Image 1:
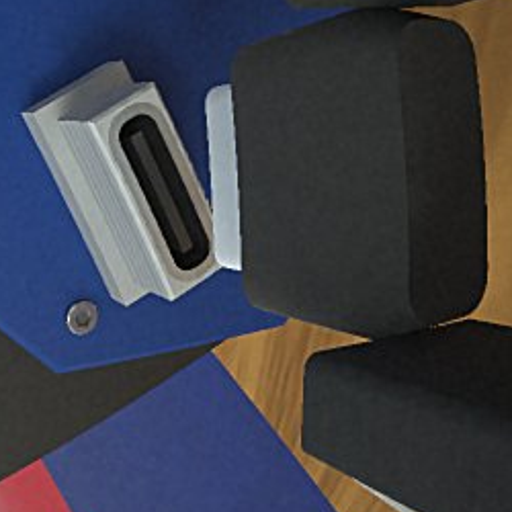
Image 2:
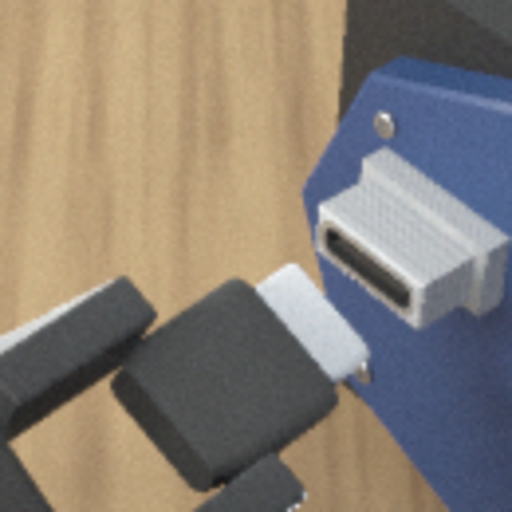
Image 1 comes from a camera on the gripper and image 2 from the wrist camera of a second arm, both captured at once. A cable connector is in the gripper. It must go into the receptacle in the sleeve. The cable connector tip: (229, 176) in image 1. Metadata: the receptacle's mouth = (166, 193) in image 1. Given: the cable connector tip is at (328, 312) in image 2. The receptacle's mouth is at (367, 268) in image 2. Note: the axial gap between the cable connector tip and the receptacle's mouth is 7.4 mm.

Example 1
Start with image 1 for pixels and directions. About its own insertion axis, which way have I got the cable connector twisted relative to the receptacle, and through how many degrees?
Clockwise, through 26 degrees.
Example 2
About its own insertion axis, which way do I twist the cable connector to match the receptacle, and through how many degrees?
Counterclockwise, through 26 degrees.
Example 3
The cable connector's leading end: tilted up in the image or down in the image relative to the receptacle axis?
Down
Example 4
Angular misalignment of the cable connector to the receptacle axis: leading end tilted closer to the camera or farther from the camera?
Farther
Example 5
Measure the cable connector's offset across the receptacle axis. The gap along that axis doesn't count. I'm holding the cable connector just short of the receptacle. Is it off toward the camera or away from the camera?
It's off away from the camera.
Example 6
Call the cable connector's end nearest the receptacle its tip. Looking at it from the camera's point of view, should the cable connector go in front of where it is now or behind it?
front
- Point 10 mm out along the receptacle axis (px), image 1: (212, 203)
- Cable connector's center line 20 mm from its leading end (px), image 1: (344, 173)
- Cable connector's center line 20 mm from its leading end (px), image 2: (227, 384)
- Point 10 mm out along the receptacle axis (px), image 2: (314, 298)
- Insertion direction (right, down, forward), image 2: [0.68, -0.43, 0.60]
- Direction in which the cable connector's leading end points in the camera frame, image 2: [0.61, -0.47, 0.64]
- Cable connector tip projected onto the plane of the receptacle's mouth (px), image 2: (366, 290)
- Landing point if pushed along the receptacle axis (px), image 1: (194, 171)
